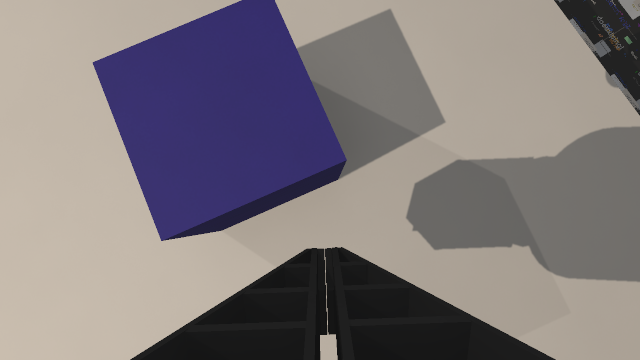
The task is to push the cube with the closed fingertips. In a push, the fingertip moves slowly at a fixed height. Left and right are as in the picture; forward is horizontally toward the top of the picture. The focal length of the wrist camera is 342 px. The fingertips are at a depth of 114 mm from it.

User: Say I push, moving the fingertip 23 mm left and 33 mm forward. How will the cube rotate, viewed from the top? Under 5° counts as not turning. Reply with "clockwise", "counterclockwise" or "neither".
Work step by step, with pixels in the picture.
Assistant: The push goes from (325, 268) to (258, 170).
In the picture, it goes mostly up.
The center of mass is at (240, 133). Projected to the push's height, it's at (223, 116).
The push's line passes through the center of mass.
Pushing up, through the center of mass, slides it with almost no turn.
Answer: neither

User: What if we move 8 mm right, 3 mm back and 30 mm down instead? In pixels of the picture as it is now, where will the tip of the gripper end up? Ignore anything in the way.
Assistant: (342, 264)

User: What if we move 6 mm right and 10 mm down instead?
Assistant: (340, 263)

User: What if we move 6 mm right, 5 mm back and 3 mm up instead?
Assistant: (343, 285)
